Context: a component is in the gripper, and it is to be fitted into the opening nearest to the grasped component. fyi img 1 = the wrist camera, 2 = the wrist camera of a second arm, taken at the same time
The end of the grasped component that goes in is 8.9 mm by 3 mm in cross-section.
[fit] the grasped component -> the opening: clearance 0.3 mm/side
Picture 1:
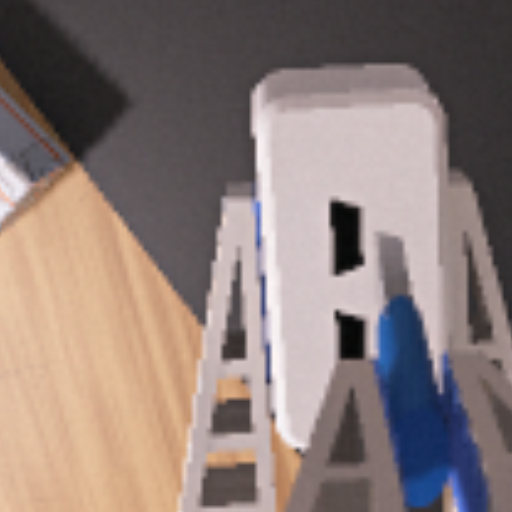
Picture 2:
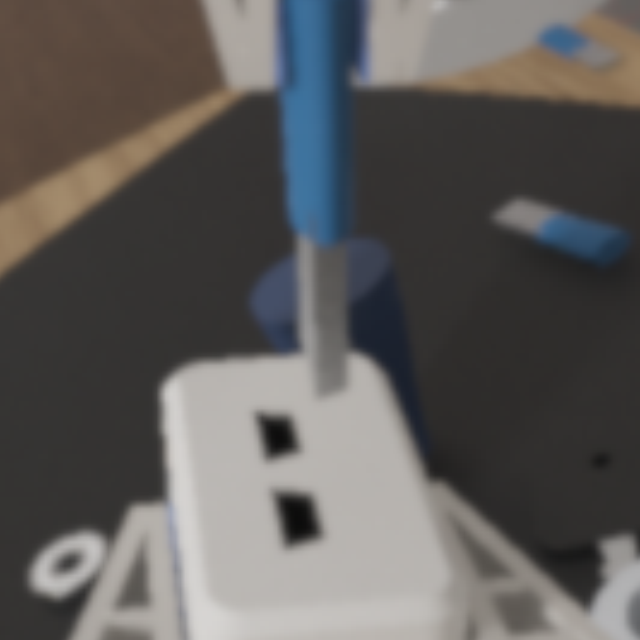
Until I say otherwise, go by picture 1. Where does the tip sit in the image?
(389, 263)
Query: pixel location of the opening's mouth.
(346, 237)
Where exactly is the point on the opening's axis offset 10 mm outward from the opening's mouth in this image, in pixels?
(353, 263)
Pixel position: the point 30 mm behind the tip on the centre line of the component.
(412, 409)
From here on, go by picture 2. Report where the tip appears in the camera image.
(325, 370)
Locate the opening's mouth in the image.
(278, 434)
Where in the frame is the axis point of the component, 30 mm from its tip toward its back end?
(316, 63)
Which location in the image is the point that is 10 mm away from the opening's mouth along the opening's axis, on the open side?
(275, 337)
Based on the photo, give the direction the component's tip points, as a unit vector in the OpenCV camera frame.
[0.08, 0.71, 0.70]
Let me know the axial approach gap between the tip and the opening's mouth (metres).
0.0069 m
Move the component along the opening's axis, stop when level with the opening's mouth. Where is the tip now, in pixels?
(325, 437)
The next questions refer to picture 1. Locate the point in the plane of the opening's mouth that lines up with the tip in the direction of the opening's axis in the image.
(383, 244)
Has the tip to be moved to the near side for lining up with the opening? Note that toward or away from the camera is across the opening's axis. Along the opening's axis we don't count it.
Yes
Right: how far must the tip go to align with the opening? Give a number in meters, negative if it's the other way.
-0.0038
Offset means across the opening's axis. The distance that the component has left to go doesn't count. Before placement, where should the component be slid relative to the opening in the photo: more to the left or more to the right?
It should be slid more to the left.
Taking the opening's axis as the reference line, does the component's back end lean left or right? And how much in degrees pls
Left, 4 degrees
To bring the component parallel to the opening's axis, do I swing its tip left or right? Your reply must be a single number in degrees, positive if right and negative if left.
-4
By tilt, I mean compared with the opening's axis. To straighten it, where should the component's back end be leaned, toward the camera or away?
It should be leaned toward the camera.
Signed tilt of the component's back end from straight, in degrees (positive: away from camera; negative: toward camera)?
+9°
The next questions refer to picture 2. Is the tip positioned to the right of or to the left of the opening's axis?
Right
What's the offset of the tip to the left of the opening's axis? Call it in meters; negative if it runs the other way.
-0.0043
